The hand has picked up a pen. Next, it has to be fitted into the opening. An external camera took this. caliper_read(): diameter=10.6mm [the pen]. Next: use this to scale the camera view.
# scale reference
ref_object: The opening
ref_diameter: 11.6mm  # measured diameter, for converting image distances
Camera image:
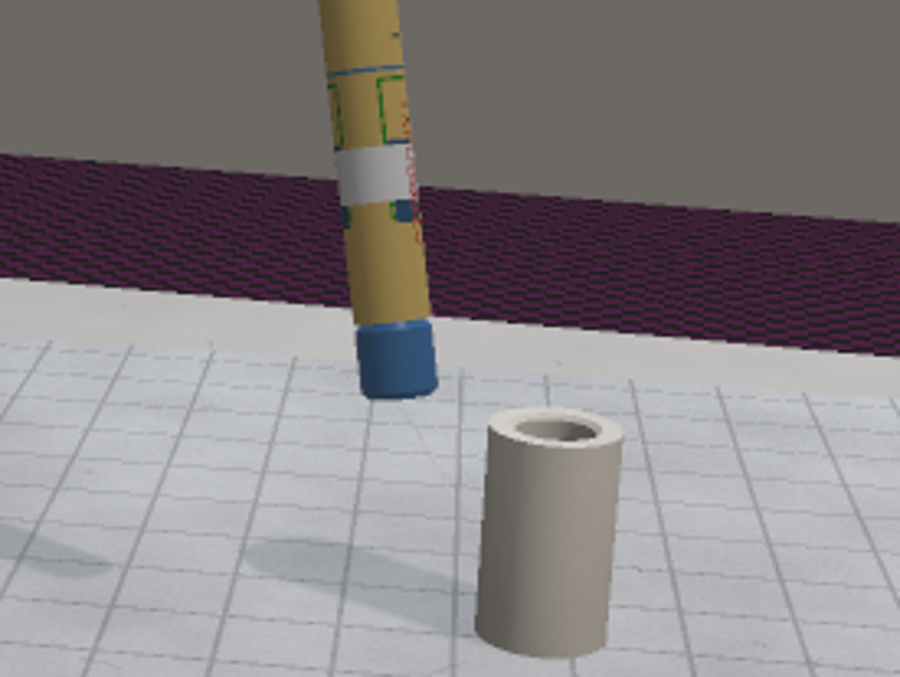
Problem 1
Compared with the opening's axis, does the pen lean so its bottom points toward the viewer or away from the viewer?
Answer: toward
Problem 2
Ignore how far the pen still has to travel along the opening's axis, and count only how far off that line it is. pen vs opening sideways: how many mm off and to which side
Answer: 22 mm, left
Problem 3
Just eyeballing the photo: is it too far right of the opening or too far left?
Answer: It's too far left.
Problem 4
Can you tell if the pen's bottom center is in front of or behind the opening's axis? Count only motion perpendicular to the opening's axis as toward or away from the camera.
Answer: in front
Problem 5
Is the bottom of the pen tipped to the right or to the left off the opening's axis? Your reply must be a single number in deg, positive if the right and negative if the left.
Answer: +10
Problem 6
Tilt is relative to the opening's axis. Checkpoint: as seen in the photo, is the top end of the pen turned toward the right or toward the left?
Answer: left
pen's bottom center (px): [400, 397]
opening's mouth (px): [555, 426]
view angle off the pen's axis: 85°
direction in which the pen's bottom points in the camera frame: [0.11, 0.99, 0.01]
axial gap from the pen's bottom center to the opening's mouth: 8 mm
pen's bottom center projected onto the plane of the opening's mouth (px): [397, 454]
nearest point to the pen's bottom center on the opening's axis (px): [560, 371]
